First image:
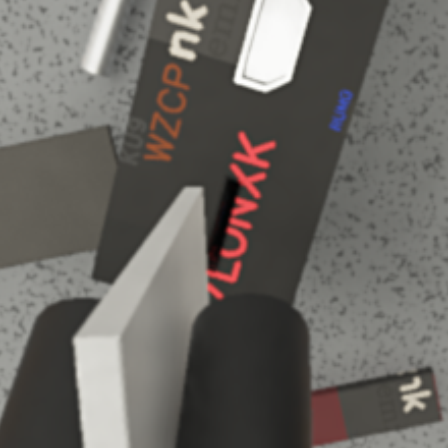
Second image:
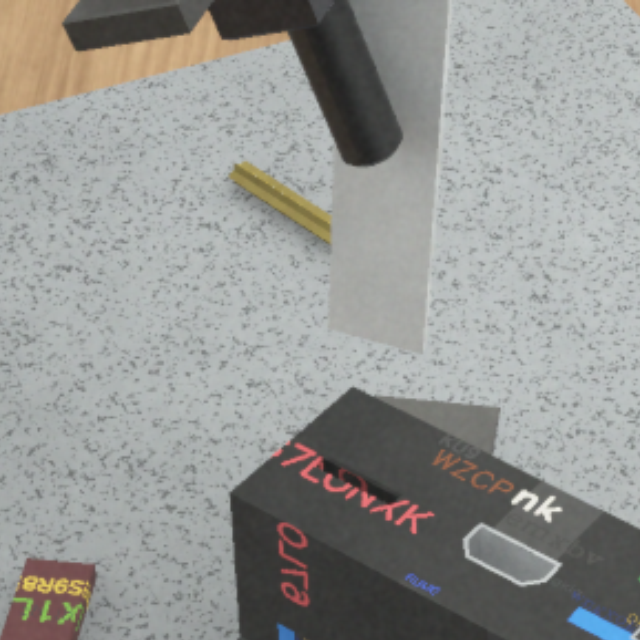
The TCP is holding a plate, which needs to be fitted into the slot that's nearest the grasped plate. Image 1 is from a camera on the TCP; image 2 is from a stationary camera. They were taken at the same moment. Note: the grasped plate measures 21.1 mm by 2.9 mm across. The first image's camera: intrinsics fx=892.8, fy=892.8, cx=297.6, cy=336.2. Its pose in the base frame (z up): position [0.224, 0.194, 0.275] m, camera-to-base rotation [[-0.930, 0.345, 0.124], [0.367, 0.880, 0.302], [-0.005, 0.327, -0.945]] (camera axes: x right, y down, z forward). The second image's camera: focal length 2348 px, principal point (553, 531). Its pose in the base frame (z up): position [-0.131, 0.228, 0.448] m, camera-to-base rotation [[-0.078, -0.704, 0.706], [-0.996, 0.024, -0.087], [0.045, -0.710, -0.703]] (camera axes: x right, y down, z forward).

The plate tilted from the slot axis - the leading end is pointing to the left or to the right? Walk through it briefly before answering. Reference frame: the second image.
Leading end at (377, 337)
50 mm back along its center line: (387, 155)
If it were straight, that would be at (375, 143)
The difference has a component of 11.5 px to the right
At about 5.08 px/mm, that's 11.5 / 5.08 = 2.3 mm
Its tail end leans asin(2.3 / 50) = 3° that way, so its leading end points to the left
So: left
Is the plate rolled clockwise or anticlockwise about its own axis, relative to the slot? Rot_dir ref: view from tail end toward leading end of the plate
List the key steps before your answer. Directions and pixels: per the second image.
Across its leading end, its midline runs from (330, 325) to (424, 350)
Matched to the slot, that would run from (337, 315) to (417, 360)
So it's rolled about 18° anticlockwise
So: anticlockwise
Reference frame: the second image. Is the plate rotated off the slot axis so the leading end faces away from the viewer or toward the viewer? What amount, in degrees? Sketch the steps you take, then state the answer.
If it were straight, the plate would be seen about 50° from end-on
It's seen about 46° from end-on
Its tail end leans 50 - 46 = 4° toward the viewer, so its leading end points away from the viewer
So: 4 deg away
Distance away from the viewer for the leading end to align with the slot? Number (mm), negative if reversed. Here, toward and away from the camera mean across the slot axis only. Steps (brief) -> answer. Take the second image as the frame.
The second image: leading end at (377, 337), slot at (356, 479)
The first image: leading end at (197, 248), slot at (221, 226)
Let g be the gap along the axis, d the offset away from the second image's camera, and s the offset to the right in the second image
s ≈ 5.1 mm
In the second image it looks 30.1 mm out along the axis: 0.73 g + 0.69 d = 30.1
In the first image it looks -2.3 mm across the axis (right is positive): -0.72 d - 0.7 s = -2.3
Solving: g = 42.9 mm, d = -1.8 mm
So: 1.8
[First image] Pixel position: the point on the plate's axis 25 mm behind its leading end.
(187, 277)
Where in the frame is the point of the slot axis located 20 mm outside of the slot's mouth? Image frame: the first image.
(212, 247)
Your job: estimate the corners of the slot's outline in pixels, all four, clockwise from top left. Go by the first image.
(227, 177), (241, 182), (215, 273), (201, 269)
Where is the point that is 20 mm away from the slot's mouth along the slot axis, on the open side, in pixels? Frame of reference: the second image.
(355, 413)
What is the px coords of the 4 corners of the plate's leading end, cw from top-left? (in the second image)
(332, 320), (426, 346), (422, 355), (328, 329)
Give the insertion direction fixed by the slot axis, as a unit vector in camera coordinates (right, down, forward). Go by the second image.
[-0.04, 0.71, 0.70]
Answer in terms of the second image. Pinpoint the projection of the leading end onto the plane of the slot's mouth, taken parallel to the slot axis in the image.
(378, 484)
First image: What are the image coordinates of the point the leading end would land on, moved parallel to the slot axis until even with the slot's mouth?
(219, 202)
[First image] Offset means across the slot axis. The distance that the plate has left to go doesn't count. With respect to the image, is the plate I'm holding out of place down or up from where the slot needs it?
up
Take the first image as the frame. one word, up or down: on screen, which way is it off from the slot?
up
